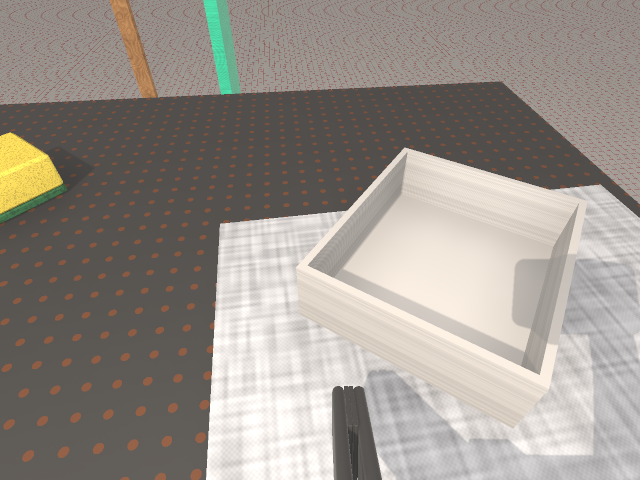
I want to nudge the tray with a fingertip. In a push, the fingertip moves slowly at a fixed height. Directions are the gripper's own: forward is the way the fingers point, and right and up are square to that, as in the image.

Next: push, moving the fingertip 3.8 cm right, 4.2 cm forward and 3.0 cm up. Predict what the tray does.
It slides along with almost no turn.

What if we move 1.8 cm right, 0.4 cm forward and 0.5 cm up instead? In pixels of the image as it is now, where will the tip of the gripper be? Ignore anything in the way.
(391, 392)

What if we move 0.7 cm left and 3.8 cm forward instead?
(328, 365)

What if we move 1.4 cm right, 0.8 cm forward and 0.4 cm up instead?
(379, 391)
